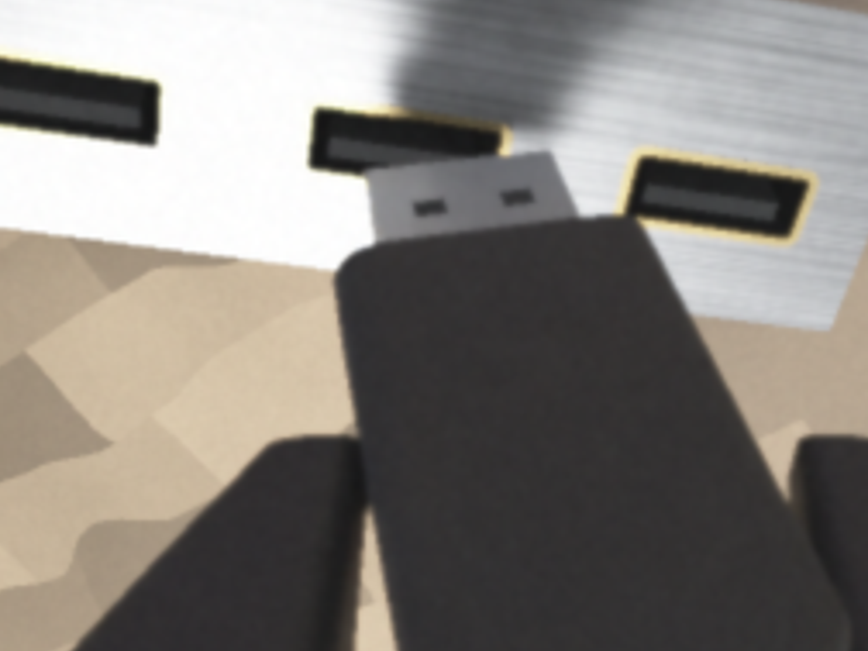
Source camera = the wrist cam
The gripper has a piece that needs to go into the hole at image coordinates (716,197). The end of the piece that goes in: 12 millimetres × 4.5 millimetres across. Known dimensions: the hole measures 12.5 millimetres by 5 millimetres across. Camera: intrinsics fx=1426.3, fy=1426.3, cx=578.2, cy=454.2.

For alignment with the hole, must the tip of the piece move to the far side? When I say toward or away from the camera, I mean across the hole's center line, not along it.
yes
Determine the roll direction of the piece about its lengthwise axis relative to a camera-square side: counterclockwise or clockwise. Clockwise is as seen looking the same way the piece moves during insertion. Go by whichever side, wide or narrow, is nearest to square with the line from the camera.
clockwise
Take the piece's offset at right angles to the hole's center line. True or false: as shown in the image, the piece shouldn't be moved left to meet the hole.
True
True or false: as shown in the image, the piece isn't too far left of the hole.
False
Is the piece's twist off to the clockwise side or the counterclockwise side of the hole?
counterclockwise
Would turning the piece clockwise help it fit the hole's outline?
Yes.
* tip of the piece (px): (460, 189)
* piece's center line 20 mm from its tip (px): (521, 372)
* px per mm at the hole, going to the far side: 12.4
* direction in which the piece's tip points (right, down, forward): [-0.23, -0.62, 0.75]
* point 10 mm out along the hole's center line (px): (744, 279)
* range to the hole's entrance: 10.0 cm
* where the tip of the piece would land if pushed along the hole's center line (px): (457, 154)
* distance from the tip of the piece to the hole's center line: 18 mm
